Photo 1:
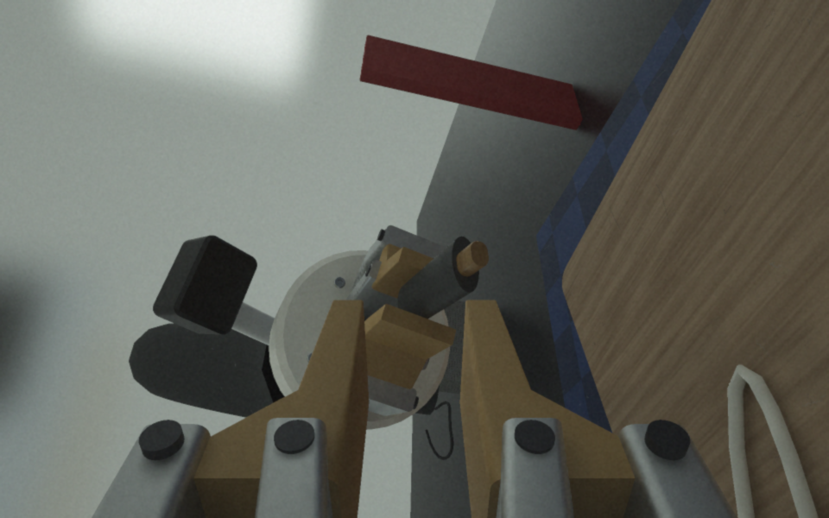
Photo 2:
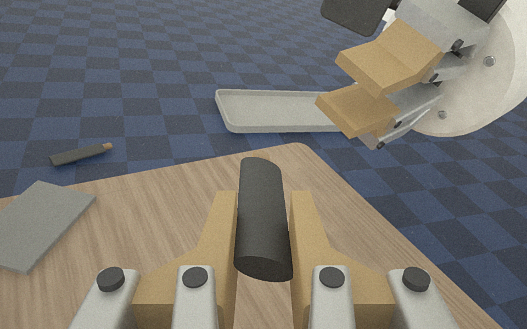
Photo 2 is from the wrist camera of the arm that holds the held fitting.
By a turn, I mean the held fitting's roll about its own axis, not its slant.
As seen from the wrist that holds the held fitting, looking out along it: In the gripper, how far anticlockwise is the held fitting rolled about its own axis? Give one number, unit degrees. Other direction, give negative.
-22.1
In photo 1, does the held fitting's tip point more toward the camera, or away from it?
toward
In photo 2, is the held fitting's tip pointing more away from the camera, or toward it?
away
